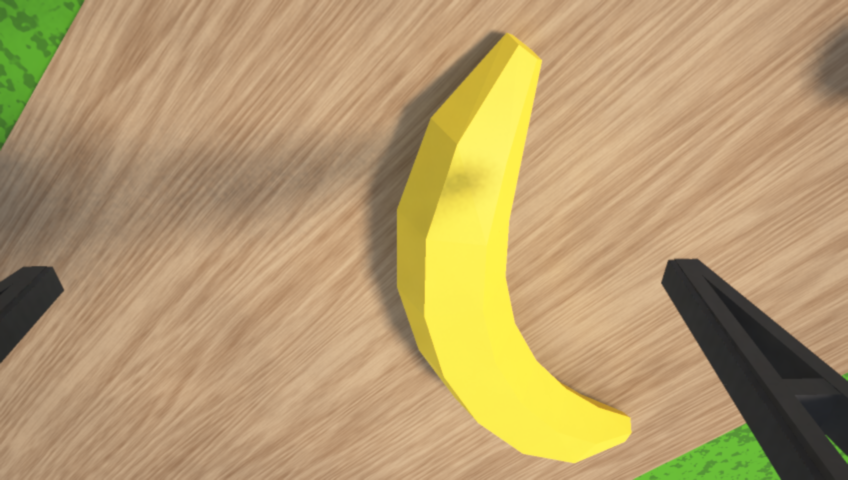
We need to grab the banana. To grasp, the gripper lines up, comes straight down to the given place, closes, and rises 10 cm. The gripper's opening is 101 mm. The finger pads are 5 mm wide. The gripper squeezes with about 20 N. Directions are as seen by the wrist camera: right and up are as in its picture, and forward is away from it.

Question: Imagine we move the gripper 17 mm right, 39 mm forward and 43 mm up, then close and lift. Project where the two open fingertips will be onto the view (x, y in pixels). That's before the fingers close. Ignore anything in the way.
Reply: (243, 87) and (661, 82)

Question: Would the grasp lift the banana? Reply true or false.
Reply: false

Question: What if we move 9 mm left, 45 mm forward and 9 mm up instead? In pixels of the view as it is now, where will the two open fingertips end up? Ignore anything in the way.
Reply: (147, 230) and (547, 226)

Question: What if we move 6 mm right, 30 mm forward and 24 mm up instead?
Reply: (179, 159) and (628, 154)
